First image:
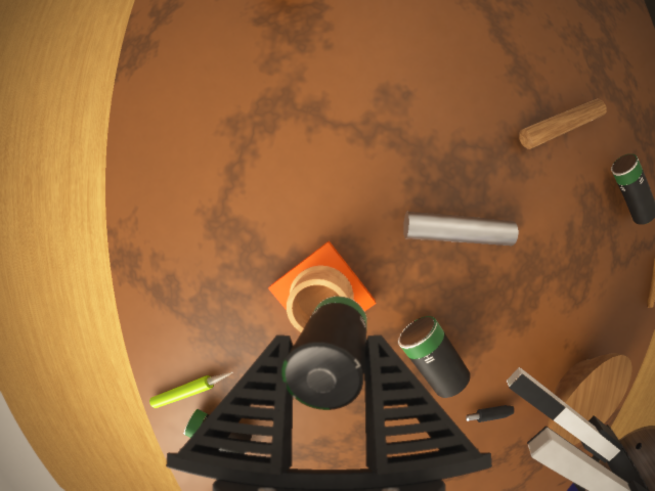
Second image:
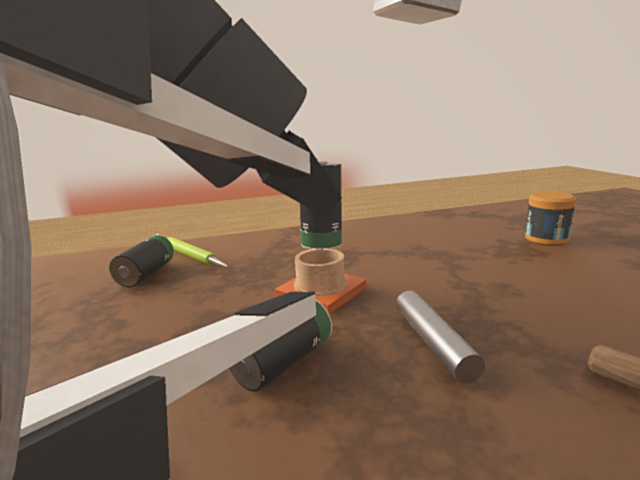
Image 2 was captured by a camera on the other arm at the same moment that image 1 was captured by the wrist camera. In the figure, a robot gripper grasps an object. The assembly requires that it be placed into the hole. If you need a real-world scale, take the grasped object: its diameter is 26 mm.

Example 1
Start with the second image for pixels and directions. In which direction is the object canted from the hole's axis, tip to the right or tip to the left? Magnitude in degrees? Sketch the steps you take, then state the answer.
Tip at (321, 244)
50 mm back along its center line: (319, 164)
If it were straight, that would be at (316, 164)
The difference has a component of 3.1 px to the right
At about 1.67 px/mm, that's 3.1 / 1.67 = 1.9 mm
Its tail end leans asin(1.9 / 50) = 2° that way, so its tip points to the left
So: 2° left
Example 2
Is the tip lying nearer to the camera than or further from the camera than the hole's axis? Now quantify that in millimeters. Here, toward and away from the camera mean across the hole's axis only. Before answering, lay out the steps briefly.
The second image: tip at (321, 244), hole at (319, 256)
The first image: tip at (339, 321), hole at (317, 309)
Let g be the gap along the axis, d the offset away from the second image's camera, and s the offset to the right in the second image
s ≈ 2.0 mm
In the second image it looks 7.6 mm out along the axis: 0.93 g + 0.36 d = 7.6
In the first image it looks 11.3 mm across the axis (right is positive): -1.0 d - 0.02 s = 11.3
Solving: g = 12.6 mm, d = -11.3 mm
So: 11.3 mm nearer
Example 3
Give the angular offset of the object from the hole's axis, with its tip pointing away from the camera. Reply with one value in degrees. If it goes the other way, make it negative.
-5
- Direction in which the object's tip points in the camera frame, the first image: [0.14, -0.12, 0.98]
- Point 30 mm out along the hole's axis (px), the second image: (316, 213)
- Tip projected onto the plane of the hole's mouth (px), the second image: (322, 262)
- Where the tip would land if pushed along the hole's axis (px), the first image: (340, 311)
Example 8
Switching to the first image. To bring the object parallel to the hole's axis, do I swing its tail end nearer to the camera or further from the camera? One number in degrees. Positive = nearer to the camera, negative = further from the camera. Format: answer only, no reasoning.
-2
